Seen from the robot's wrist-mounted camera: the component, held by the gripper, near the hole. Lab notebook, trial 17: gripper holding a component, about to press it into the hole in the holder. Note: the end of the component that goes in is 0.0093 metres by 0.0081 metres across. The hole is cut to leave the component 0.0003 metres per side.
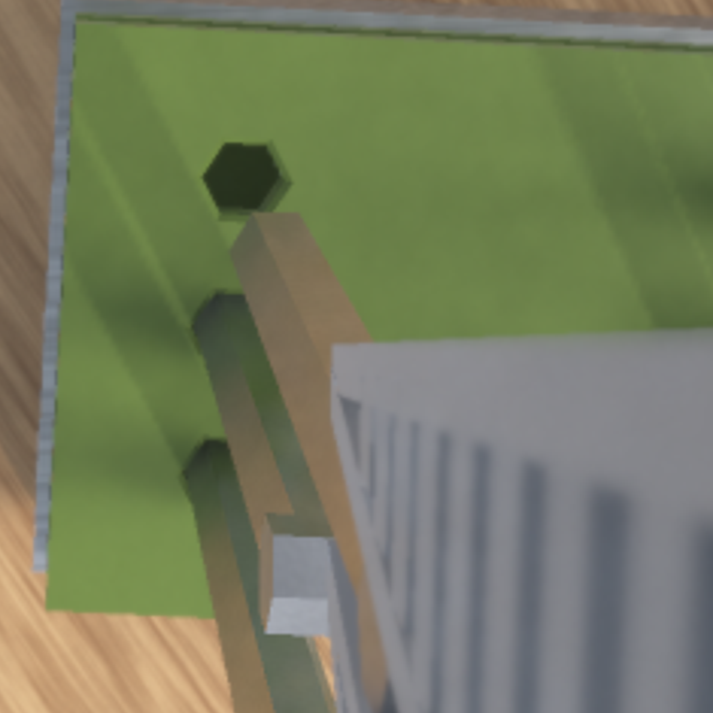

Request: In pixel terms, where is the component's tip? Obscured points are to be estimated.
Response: (274, 249)
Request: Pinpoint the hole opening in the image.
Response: (243, 180)
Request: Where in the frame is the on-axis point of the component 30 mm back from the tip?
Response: (316, 339)
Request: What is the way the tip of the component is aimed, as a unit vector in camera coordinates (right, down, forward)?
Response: [0.00, -0.17, 0.99]
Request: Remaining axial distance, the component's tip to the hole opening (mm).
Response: Can't tell exactly from nearly end-on: roughly 13 to 35 mm. A side view would help.
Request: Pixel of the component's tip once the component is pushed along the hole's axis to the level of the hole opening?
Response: (241, 191)
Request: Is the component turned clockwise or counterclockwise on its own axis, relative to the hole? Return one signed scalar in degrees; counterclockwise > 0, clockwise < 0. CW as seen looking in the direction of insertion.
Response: 3
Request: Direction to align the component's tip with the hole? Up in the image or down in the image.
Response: up
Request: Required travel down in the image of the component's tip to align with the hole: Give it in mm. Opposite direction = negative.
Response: -1.3
